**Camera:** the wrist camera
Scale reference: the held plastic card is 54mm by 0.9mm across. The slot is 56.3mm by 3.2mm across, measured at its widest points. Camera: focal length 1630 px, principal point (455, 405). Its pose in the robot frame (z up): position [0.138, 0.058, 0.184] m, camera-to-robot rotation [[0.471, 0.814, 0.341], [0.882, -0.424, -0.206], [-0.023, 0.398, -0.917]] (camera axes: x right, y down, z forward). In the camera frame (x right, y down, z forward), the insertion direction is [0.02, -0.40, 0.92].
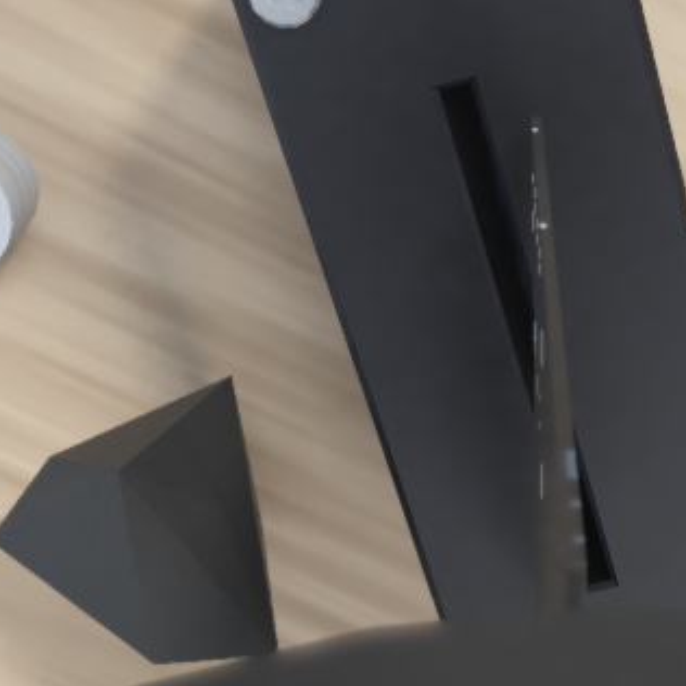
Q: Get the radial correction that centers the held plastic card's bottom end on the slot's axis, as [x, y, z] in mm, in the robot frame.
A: [-2.0, 0.2, 0.0]
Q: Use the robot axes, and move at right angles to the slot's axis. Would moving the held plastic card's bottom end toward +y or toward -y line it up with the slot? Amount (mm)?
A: 0 mm
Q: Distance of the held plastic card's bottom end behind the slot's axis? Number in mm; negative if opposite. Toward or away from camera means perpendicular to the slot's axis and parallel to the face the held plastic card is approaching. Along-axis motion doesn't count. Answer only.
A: 2
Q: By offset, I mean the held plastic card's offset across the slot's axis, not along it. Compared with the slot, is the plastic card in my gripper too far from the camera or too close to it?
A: It's too far from the camera.
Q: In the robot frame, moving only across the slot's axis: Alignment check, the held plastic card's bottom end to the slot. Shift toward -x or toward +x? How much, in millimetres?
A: -x, 2 mm
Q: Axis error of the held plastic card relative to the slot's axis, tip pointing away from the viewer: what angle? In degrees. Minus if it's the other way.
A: 0
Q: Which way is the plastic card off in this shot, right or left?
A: It's off to the right.
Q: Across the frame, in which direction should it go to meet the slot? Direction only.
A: left
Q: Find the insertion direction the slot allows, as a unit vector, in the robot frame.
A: [0.00, 0.00, -1.00]
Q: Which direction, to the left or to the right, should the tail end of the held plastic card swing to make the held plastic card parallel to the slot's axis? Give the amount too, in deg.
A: 0 deg
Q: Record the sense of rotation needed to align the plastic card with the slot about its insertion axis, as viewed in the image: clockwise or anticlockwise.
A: anticlockwise
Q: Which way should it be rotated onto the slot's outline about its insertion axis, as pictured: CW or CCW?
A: CCW
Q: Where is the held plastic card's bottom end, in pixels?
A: (538, 381)
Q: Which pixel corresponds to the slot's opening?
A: (530, 352)
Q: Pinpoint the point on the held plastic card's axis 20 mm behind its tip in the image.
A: (543, 467)
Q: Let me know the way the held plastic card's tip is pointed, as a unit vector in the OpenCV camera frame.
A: [0.02, -0.40, 0.92]
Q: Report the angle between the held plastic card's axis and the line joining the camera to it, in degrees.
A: 23 deg
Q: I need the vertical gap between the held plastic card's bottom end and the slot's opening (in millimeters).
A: 3 mm
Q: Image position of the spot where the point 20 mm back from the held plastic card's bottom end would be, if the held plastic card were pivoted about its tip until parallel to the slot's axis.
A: (544, 467)
